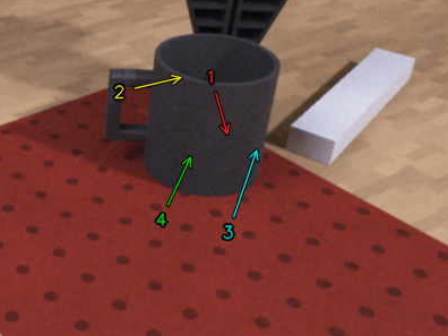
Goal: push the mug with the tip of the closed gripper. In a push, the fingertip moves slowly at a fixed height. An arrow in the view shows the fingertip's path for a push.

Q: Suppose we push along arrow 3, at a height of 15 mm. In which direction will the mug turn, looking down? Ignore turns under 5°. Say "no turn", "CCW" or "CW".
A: CCW
